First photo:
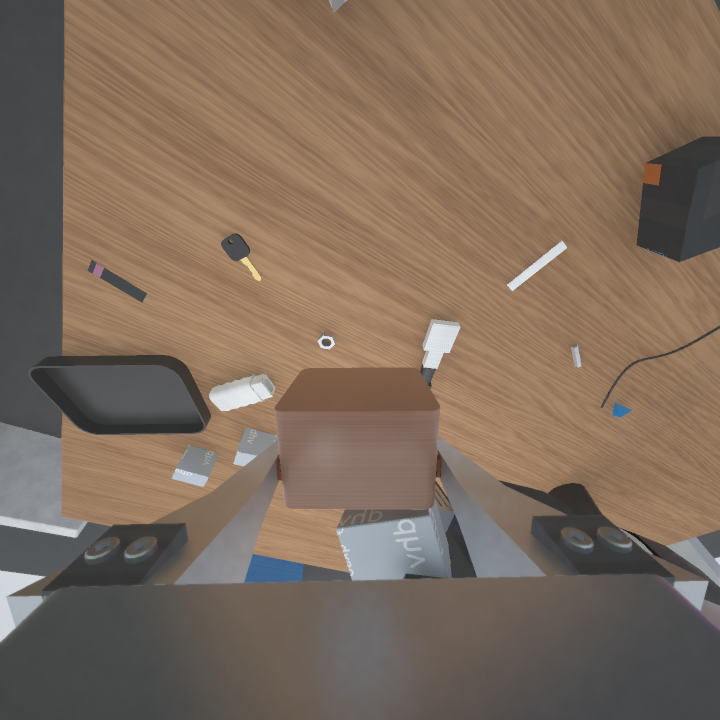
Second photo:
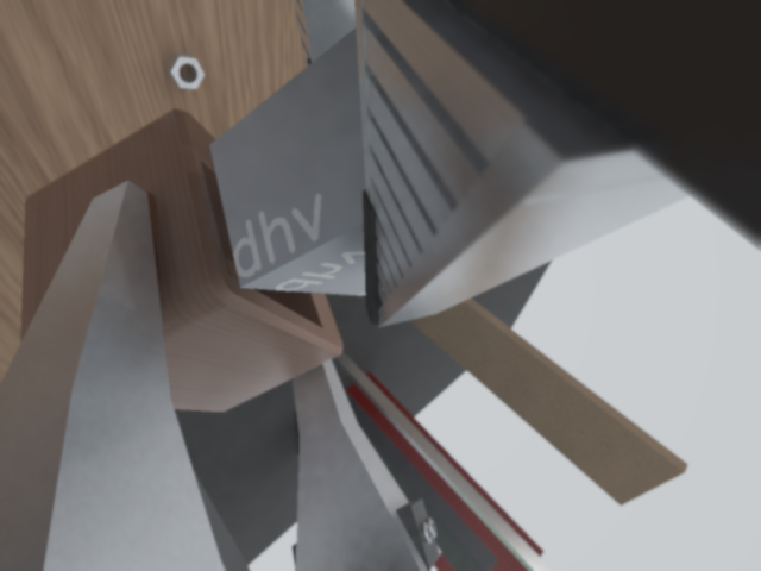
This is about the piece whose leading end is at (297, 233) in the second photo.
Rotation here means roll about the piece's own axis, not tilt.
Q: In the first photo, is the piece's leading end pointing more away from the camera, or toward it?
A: toward

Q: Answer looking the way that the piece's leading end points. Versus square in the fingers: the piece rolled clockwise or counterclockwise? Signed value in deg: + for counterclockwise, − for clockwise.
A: 21.6

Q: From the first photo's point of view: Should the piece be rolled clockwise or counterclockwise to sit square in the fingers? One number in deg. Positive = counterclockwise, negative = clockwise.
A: 21.6

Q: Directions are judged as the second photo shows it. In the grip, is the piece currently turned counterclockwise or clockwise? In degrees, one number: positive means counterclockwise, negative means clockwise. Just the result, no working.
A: 21.6

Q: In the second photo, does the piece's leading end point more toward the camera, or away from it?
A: away
